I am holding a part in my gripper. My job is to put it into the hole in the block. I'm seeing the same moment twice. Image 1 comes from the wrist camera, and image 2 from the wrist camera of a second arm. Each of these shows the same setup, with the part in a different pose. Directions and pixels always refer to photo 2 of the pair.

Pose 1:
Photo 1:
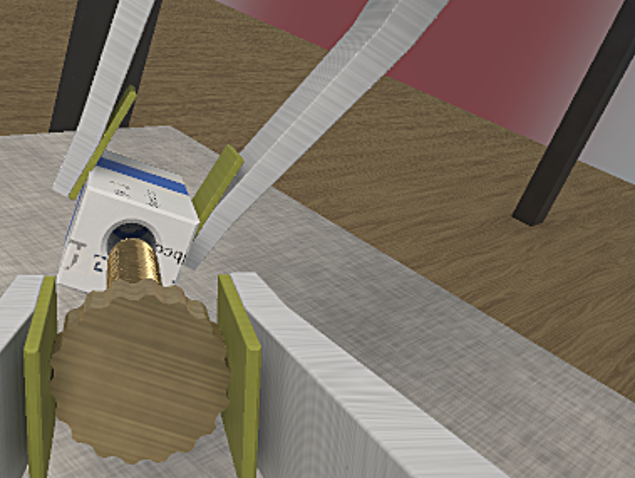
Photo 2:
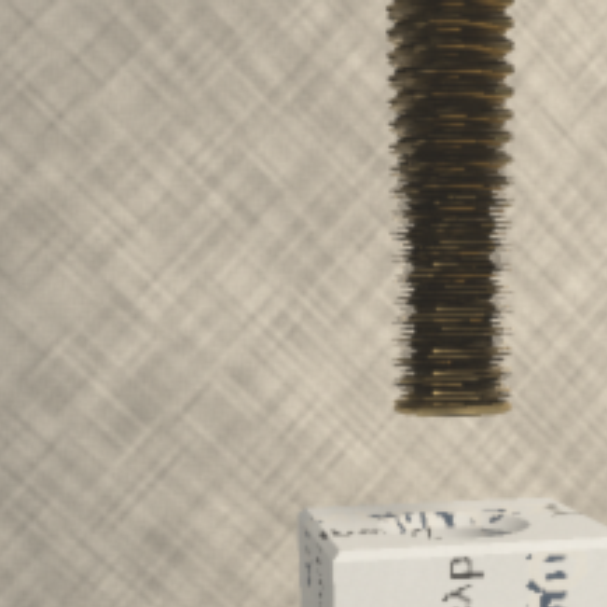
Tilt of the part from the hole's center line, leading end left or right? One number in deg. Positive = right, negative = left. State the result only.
0
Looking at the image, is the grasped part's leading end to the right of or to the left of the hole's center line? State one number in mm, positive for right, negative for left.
0.0
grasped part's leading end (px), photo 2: x=452, y=411
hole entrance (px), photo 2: x=453, y=524

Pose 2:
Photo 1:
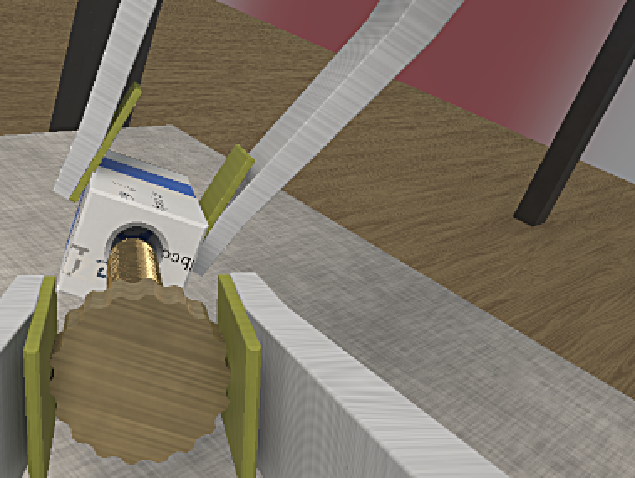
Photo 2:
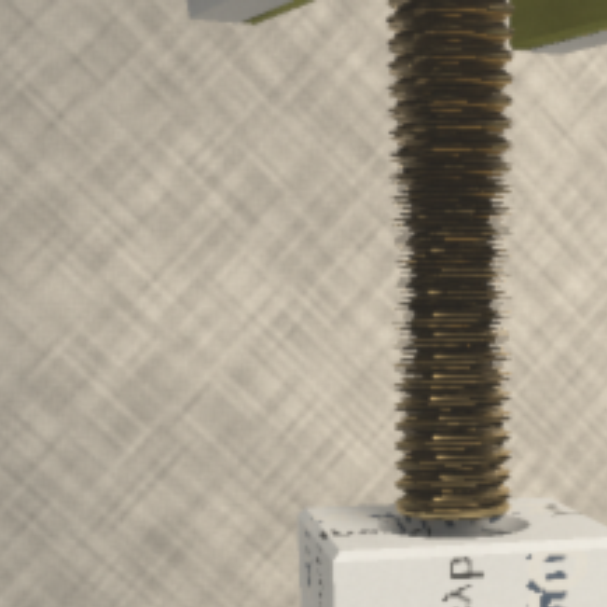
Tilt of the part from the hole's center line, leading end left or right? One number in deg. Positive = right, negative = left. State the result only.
0
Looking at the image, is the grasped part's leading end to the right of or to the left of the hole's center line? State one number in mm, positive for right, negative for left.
0.0
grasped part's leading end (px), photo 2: x=453, y=511
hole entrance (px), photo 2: x=453, y=524

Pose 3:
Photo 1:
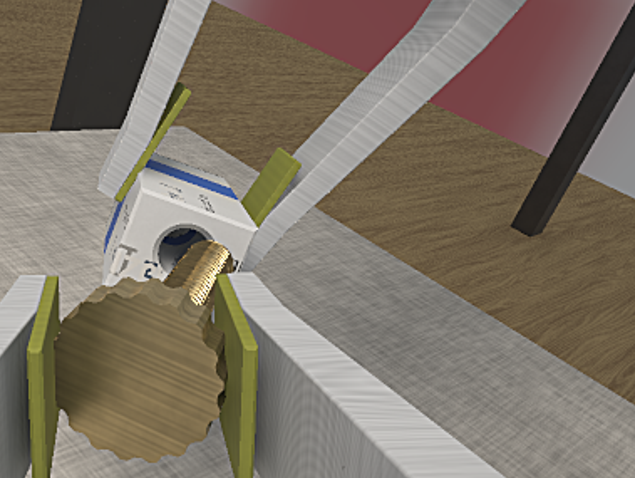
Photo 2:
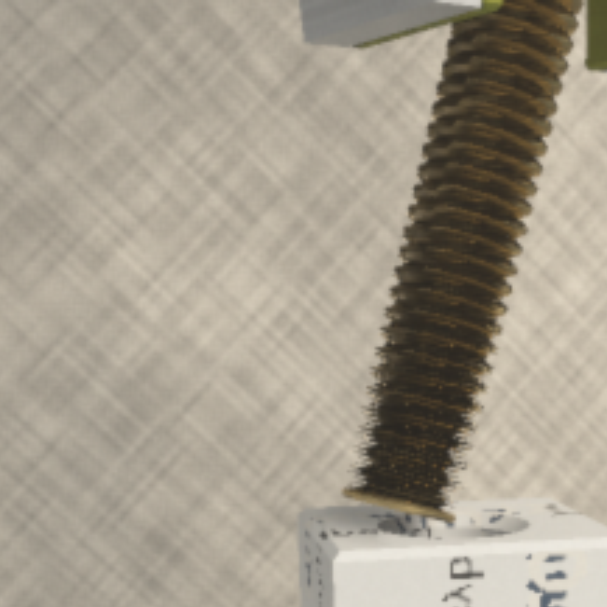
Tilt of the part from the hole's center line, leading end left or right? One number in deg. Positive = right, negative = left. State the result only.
-14
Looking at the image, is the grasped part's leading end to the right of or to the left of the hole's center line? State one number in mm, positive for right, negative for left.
-5.5
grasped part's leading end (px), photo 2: x=397, y=510
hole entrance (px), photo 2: x=453, y=524

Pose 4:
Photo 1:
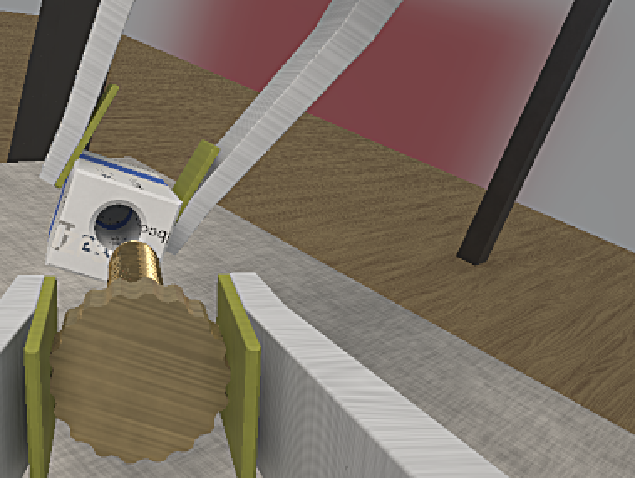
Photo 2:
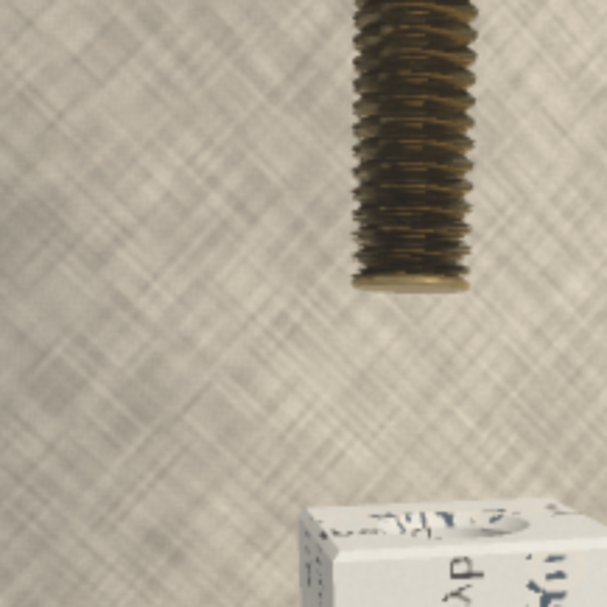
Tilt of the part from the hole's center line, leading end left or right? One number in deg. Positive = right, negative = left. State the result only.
-2
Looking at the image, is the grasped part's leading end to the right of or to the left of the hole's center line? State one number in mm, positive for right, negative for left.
-4.0
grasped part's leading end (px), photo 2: x=410, y=289
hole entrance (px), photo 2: x=453, y=524
